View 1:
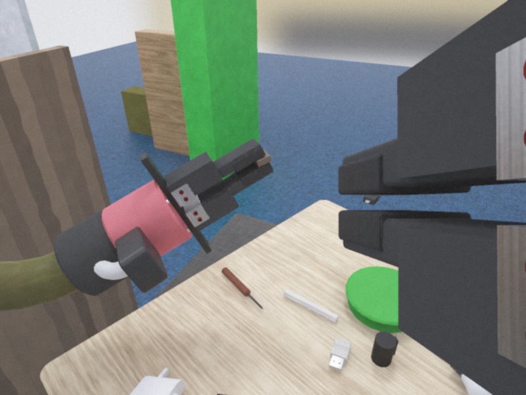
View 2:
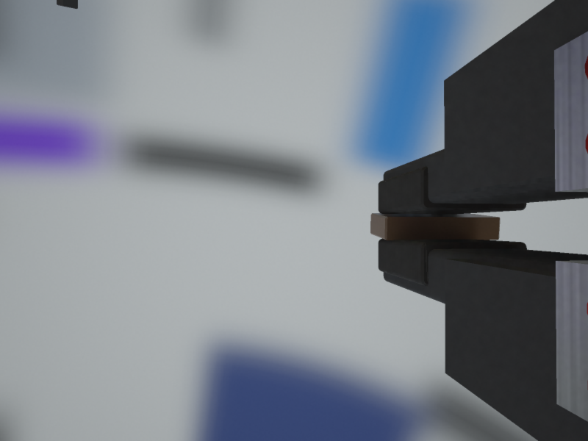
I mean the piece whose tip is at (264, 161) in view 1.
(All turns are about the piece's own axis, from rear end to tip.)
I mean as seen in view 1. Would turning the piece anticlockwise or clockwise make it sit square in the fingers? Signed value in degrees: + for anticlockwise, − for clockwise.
6

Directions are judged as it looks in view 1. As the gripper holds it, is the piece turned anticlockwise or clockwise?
clockwise

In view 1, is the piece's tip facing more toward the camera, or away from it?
toward
